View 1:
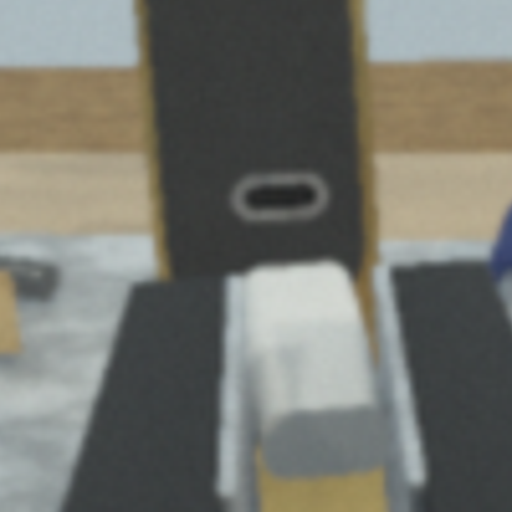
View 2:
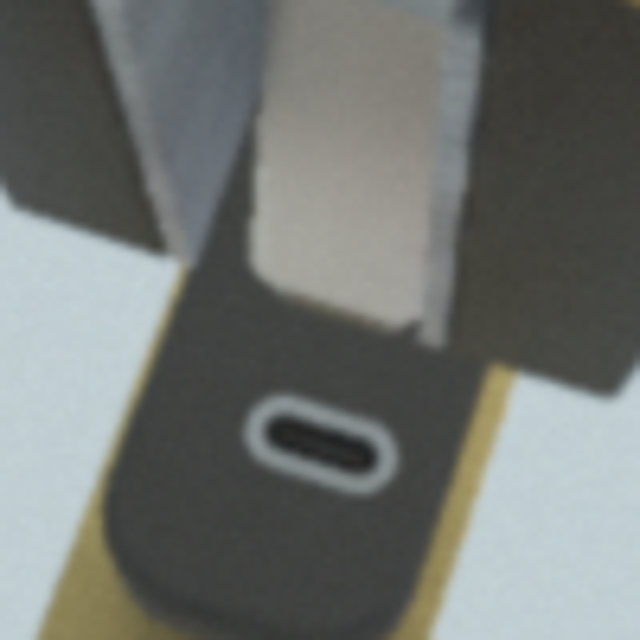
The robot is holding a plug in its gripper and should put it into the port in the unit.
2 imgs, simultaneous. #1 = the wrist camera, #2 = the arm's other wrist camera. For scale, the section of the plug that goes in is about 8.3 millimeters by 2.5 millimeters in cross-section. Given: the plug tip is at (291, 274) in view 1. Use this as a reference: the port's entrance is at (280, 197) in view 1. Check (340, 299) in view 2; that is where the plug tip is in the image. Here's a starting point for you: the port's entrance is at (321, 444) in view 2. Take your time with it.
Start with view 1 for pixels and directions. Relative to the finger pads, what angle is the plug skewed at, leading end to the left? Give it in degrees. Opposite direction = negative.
3
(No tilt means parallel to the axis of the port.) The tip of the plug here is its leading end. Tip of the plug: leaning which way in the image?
Left
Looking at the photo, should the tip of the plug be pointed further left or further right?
It should be pointed further right.
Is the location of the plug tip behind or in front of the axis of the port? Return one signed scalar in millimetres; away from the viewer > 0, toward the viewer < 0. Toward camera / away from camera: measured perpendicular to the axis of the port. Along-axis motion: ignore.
-0.2
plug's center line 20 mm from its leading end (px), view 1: (304, 340)
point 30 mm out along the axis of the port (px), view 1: (281, 272)
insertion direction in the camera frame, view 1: [0.03, -0.10, 0.99]
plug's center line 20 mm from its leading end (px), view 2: (363, 170)
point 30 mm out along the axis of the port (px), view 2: (323, 303)
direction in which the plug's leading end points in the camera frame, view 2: [-0.09, 0.45, 0.89]
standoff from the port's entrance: 31.2 mm
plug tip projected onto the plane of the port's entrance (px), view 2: (335, 447)
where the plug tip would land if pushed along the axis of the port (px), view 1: (288, 195)
